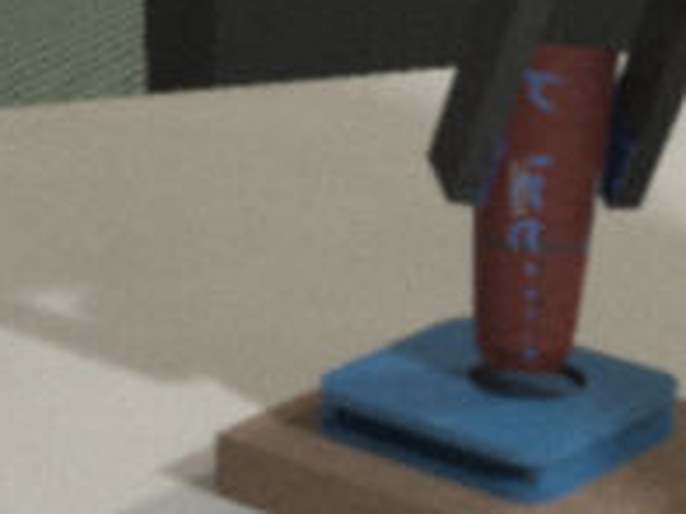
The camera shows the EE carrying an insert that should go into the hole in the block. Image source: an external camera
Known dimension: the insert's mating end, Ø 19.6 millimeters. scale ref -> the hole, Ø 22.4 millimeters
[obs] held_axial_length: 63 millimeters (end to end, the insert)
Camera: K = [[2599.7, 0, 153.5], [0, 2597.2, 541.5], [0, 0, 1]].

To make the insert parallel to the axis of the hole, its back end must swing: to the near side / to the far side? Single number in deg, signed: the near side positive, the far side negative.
18

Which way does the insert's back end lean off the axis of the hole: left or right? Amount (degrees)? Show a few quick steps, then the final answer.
Lower end at [521, 370]
50 mm back along its center line: [540, 115]
If it were straight, that would be at [536, 126]
The difference has a component of 3.5 px right
At about 5.24 px/mm, that's 3.5 / 5.24 = 0.7 mm
Its back end leans asin(0.7 / 50) = 1° that way, so its lower end points left
Final answer: right, 1 degree
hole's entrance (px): [526, 378]
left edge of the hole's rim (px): [470, 375]
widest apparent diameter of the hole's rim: 113 px
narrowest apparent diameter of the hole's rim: 42 px
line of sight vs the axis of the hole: 68 degrees
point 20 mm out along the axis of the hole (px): [532, 283]
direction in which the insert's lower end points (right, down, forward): [-0.06, 0.99, 0.15]
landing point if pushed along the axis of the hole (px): [520, 380]
